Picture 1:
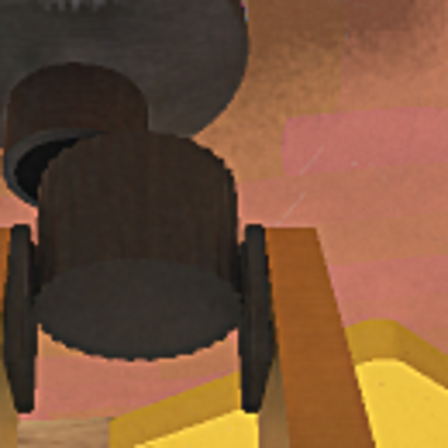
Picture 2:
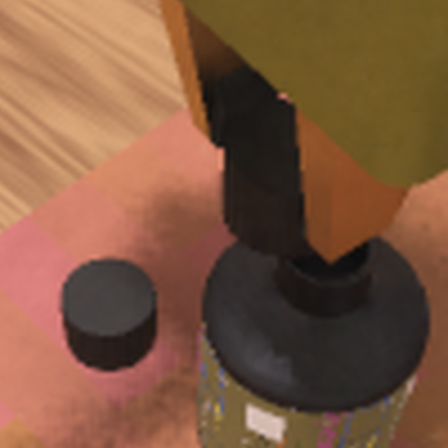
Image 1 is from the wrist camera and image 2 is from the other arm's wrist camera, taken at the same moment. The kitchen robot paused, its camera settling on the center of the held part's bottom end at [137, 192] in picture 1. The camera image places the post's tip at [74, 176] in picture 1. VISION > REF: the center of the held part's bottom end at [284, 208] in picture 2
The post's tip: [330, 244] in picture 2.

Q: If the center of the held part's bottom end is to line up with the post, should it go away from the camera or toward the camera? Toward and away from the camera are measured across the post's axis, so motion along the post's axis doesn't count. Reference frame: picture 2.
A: toward
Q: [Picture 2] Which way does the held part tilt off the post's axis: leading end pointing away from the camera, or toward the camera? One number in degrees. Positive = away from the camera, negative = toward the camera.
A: 0
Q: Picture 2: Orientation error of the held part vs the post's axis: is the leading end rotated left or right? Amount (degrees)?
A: 0°
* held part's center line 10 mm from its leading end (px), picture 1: [137, 255]
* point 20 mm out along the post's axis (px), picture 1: [69, 298]
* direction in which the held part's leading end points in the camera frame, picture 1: [0.00, -0.82, 0.57]
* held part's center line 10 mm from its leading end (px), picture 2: [288, 175]
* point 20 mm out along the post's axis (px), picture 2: [342, 181]
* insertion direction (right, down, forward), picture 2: [-0.07, 0.59, 0.80]
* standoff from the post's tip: 7.1 mm
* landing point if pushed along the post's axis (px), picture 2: [281, 229]
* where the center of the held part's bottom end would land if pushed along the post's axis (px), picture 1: [137, 149]
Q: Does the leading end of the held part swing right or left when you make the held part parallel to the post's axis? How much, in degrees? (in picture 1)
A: 0°
